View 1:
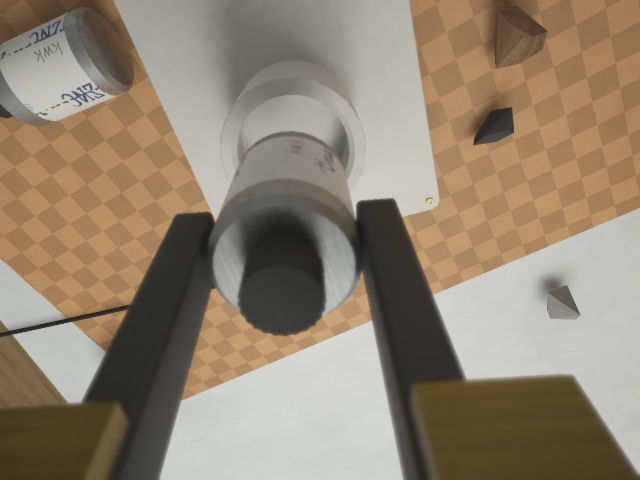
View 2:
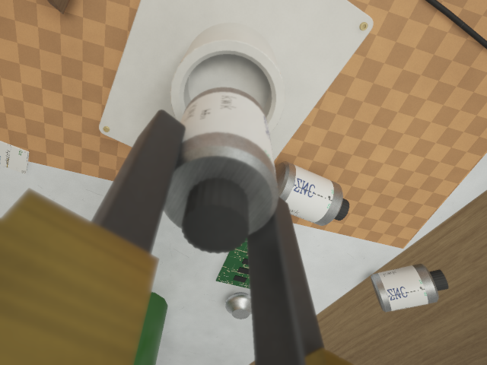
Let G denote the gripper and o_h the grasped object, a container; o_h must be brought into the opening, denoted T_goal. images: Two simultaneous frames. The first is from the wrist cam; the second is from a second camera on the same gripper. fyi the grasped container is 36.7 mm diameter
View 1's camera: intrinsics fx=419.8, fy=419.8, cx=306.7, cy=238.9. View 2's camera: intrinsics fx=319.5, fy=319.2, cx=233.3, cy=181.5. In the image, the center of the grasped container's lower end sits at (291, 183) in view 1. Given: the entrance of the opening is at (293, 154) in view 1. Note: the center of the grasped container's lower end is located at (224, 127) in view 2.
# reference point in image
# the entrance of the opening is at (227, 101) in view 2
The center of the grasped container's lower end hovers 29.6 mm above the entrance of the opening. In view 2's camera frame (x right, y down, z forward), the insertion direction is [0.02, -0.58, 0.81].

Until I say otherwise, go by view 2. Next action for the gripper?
It's lined up and straight, so push it straight in.
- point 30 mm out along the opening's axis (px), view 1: (291, 184)
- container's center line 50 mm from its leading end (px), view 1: (284, 268)
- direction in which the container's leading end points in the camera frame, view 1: [0.00, -0.51, 0.86]
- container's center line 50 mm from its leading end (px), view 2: (218, 200)
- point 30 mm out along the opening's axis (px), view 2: (224, 127)
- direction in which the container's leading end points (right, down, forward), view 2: [0.02, -0.58, 0.81]
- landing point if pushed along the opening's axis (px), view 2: (227, 101)
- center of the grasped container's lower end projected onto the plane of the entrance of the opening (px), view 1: (293, 154)
